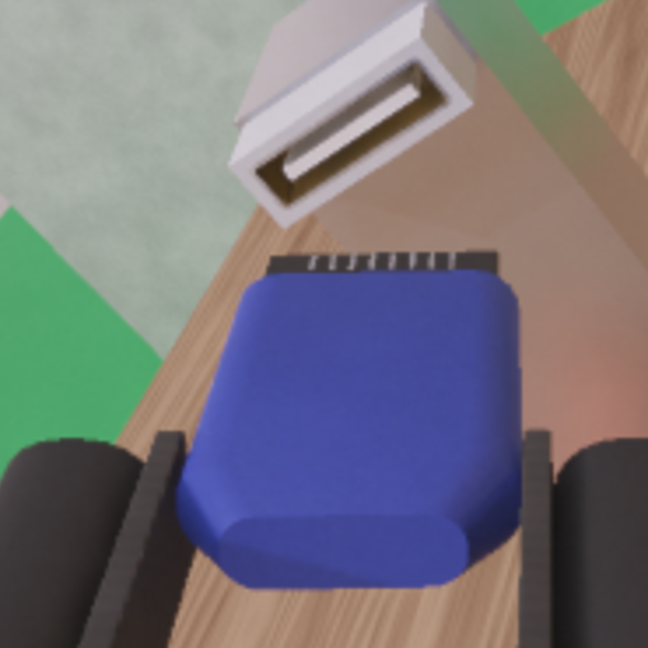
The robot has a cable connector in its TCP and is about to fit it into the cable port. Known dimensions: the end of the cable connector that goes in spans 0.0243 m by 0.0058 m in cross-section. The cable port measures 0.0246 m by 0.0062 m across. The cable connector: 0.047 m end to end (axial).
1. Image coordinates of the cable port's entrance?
(349, 136)
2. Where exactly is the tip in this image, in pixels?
(385, 276)
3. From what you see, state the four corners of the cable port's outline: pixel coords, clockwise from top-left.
(253, 170), (416, 60), (447, 100), (286, 207)
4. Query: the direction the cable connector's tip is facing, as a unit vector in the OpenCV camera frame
[-0.01, -0.42, 0.91]
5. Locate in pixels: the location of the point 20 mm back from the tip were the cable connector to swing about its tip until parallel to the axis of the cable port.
(367, 383)
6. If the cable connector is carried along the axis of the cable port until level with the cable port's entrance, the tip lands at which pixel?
(402, 177)
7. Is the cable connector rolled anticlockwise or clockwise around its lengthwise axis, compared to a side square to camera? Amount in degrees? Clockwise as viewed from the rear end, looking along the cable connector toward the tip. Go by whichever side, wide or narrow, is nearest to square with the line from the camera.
11° anticlockwise
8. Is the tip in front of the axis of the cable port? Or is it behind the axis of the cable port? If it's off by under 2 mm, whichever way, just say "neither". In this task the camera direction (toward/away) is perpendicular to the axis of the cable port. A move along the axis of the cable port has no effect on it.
Behind
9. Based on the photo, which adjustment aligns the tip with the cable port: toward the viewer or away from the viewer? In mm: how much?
4.0 mm toward
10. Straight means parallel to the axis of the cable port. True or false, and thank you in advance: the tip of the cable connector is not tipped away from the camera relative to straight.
False
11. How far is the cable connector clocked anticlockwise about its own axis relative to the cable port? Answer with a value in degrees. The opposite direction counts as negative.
-35
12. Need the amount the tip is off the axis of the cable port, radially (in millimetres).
8.2
